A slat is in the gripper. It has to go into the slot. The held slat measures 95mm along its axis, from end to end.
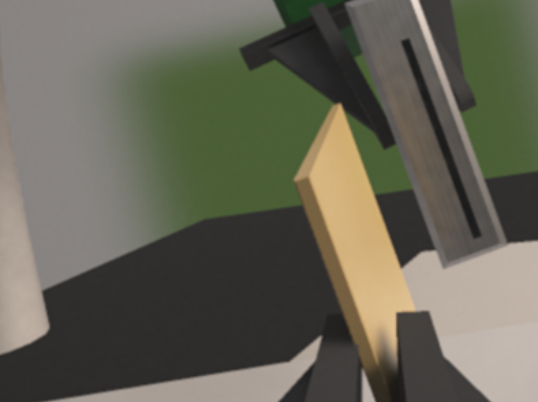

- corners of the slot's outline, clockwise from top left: (400, 41), (409, 37), (482, 236), (473, 239)
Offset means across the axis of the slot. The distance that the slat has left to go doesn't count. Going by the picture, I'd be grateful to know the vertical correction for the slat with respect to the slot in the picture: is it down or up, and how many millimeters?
Up, 16.9 mm
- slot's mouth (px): (441, 139)
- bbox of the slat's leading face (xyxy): [333, 104, 414, 308]
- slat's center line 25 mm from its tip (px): (374, 233)
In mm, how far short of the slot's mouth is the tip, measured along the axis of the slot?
Unclear from nearly end-on: roughly 0 to 10 mm. A look from the side would help.
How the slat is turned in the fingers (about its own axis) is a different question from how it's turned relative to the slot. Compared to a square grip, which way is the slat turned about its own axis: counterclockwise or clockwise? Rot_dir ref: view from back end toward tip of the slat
counterclockwise
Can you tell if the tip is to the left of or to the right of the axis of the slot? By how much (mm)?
left, 18.5 mm
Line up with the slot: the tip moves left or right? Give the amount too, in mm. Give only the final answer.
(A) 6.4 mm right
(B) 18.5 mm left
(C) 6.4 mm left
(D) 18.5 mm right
D
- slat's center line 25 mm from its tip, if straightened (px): (374, 233)
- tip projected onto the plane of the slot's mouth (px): (373, 201)
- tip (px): (373, 206)
